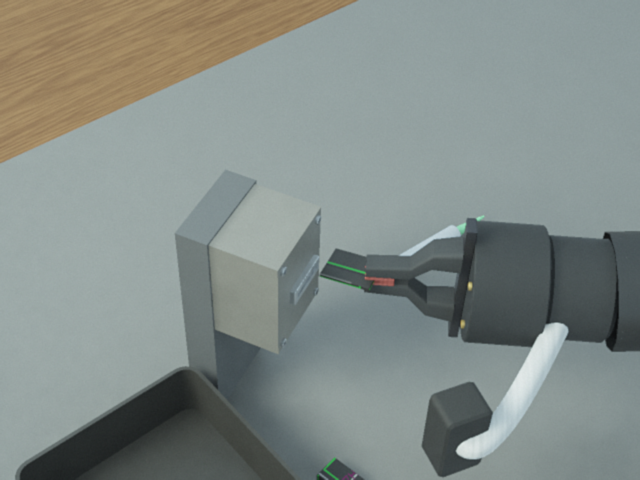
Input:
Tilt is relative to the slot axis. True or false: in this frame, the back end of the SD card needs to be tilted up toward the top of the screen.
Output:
False

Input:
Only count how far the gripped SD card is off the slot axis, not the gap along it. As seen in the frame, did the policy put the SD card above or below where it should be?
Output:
Above

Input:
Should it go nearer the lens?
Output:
Yes

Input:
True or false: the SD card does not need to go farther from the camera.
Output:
True

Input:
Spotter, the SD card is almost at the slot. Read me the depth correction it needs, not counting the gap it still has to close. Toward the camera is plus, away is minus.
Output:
+16.6 mm

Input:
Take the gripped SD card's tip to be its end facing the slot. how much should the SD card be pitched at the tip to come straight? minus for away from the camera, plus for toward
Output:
+4°

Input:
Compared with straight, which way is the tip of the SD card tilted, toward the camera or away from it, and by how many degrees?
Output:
Away from the camera, 4°
